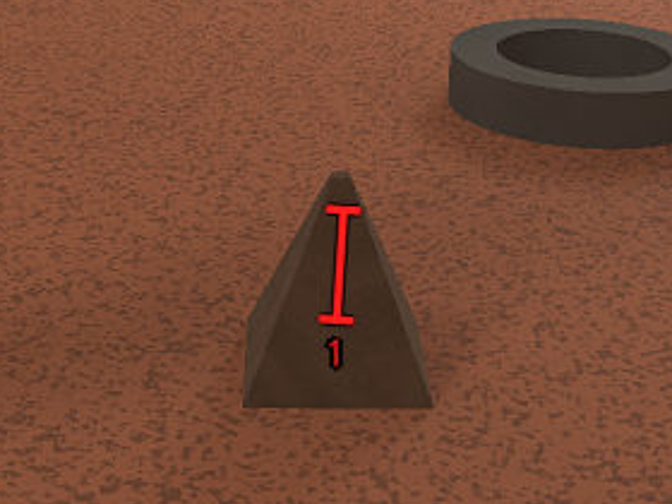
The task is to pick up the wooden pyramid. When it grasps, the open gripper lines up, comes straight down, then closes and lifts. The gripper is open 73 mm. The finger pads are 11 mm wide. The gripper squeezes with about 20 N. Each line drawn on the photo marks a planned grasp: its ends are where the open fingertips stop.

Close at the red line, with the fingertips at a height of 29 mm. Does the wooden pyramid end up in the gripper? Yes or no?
Yes
